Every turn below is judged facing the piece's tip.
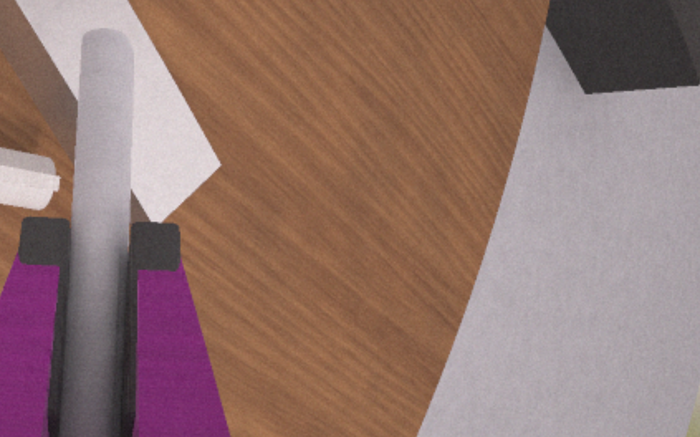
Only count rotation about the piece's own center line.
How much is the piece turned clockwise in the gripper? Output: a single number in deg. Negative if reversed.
14
